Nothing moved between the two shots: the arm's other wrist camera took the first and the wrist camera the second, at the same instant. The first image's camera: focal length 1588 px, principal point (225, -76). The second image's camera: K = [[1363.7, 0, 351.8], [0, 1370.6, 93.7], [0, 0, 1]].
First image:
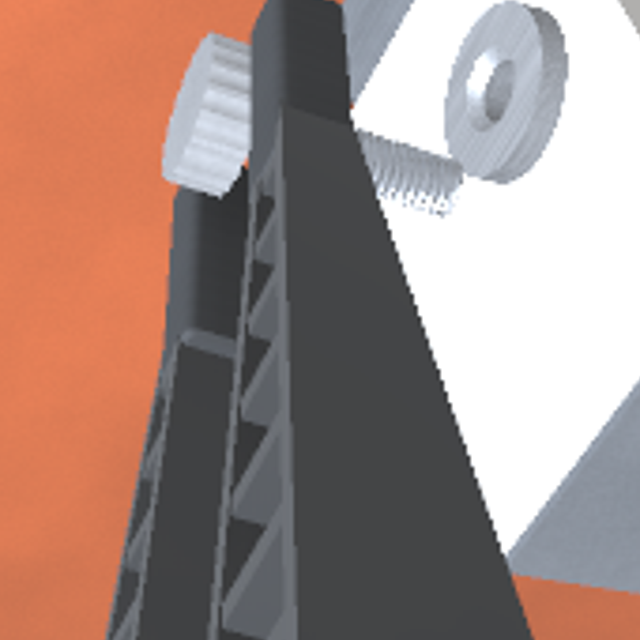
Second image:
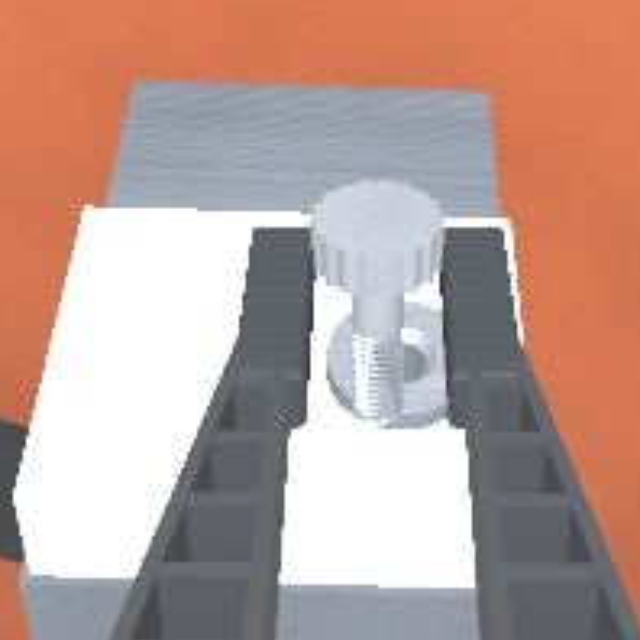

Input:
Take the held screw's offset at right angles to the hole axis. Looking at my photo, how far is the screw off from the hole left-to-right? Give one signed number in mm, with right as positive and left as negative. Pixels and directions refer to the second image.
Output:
-2.4 mm
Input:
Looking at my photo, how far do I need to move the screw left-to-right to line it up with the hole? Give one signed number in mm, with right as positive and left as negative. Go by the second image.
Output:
+2.4 mm
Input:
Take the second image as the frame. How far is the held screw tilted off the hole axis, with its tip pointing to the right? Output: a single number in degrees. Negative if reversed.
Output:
+3
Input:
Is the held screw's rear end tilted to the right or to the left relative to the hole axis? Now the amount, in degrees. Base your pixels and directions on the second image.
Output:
3° left
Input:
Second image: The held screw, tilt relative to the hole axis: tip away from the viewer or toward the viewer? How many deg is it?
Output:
9° toward
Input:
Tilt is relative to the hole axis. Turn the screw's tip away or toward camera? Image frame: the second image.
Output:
away
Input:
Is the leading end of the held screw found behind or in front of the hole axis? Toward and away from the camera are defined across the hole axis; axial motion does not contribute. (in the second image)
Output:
In front
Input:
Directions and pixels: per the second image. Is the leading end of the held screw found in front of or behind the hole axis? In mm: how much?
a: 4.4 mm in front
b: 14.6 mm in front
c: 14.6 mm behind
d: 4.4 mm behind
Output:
b
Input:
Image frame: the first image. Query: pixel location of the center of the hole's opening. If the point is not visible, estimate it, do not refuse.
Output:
(490, 87)
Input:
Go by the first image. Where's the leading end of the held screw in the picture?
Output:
(450, 189)
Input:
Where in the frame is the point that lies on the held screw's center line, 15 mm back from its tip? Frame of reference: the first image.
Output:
(306, 142)
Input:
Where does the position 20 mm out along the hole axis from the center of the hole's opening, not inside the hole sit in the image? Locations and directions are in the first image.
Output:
(318, 42)
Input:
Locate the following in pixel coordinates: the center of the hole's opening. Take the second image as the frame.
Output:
(400, 354)
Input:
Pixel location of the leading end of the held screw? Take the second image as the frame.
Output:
(377, 408)
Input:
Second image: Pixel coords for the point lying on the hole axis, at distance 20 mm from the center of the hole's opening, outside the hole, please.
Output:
(408, 243)
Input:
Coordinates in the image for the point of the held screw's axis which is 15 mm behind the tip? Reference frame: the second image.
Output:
(377, 305)
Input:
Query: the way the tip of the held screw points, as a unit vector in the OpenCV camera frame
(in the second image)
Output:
[0.01, 0.87, 0.49]
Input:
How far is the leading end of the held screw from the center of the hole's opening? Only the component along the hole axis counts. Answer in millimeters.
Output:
7.3 mm
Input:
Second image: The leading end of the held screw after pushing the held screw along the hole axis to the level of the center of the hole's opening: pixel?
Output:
(375, 447)
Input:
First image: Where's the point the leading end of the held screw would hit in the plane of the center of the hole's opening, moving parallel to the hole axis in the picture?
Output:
(515, 204)
